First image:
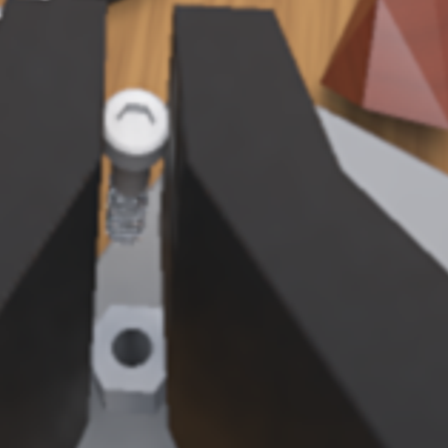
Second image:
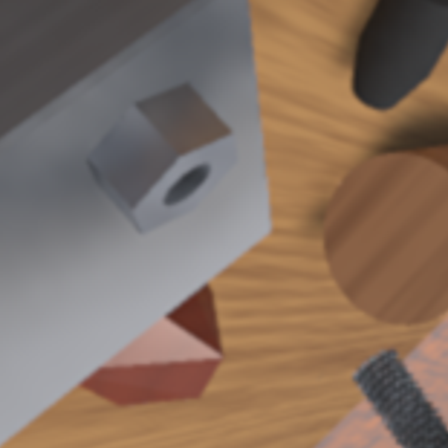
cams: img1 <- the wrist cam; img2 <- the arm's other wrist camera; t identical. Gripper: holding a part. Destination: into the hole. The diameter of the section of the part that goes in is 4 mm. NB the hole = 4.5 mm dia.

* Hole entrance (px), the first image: [132, 347]
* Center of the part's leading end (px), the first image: [124, 227]
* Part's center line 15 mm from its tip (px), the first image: [131, 161]
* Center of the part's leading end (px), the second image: [373, 363]
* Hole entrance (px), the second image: [187, 184]
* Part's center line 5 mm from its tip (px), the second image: [411, 417]
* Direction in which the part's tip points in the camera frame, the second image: [-0.57, -0.77, 0.29]
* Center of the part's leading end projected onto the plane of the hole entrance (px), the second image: [211, 182]
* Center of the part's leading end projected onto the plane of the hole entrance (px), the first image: [131, 317]

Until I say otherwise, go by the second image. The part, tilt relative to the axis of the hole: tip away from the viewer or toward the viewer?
Away

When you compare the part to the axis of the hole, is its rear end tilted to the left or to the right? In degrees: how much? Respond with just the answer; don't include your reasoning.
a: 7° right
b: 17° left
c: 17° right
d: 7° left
d

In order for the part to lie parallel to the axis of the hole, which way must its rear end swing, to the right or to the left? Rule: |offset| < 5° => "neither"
Right

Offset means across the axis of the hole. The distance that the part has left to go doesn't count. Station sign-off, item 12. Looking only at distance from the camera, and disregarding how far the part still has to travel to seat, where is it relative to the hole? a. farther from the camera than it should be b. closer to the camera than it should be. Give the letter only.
a

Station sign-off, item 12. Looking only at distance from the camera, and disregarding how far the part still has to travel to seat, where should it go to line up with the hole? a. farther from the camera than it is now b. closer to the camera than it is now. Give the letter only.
b
